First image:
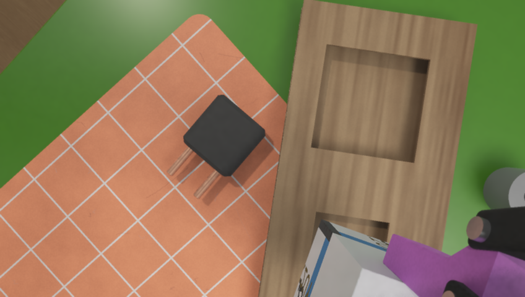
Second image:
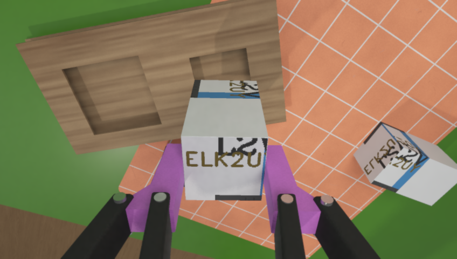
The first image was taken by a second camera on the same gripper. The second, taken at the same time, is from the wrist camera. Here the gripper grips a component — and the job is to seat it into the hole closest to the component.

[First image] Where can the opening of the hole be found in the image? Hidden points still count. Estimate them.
[347, 253]
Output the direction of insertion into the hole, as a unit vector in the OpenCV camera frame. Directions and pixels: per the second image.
[-0.02, -0.53, 0.85]
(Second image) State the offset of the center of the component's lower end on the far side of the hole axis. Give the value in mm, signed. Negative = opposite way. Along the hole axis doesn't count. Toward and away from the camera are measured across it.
7
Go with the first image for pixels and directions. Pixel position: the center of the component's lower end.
[346, 272]
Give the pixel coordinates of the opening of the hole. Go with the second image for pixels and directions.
[222, 79]
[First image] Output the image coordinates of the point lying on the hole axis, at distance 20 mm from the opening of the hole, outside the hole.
[357, 267]
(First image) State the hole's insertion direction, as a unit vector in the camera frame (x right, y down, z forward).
[0.01, -0.01, 1.00]
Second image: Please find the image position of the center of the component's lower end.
[225, 107]
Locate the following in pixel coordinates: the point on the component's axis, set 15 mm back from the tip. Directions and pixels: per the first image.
[356, 286]
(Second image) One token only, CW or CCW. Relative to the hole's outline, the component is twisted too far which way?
CW
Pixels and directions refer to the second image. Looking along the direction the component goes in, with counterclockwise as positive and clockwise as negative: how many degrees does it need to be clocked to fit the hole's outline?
11°
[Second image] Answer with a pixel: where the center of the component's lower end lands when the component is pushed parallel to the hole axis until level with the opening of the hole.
[224, 88]
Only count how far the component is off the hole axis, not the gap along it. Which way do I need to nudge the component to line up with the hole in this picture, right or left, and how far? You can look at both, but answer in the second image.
Left, 1 mm
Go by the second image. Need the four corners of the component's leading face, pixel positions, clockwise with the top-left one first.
[194, 79], [256, 80], [252, 132], [196, 132]
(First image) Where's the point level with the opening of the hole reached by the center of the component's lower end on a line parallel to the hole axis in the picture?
[333, 252]
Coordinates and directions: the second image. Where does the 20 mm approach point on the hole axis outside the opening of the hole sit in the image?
[222, 91]
